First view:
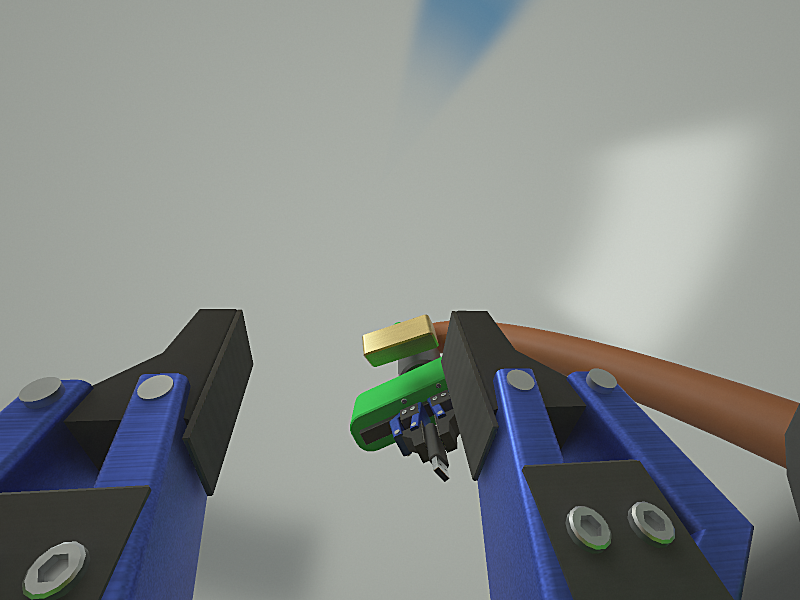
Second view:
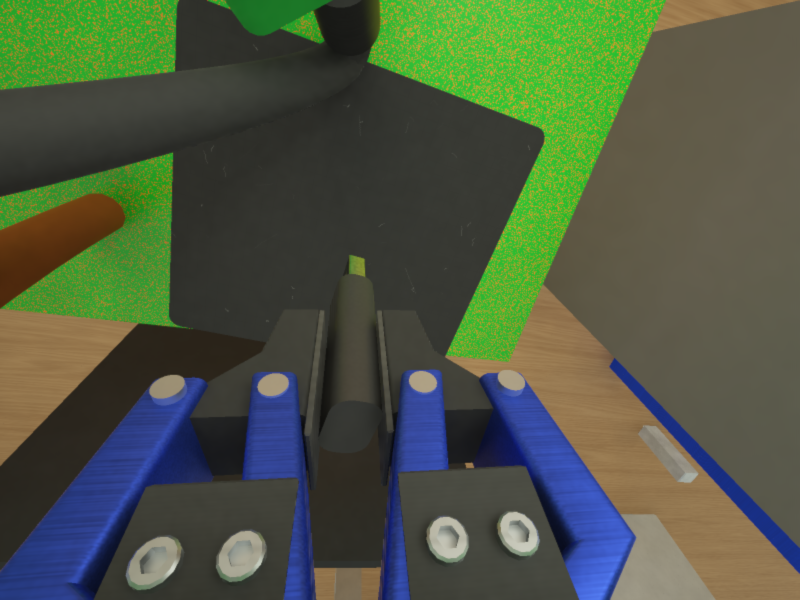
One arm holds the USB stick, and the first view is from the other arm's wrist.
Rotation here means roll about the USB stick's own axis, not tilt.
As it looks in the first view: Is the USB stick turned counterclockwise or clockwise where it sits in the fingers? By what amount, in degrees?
15.5 degrees counterclockwise

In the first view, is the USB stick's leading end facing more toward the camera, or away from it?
toward
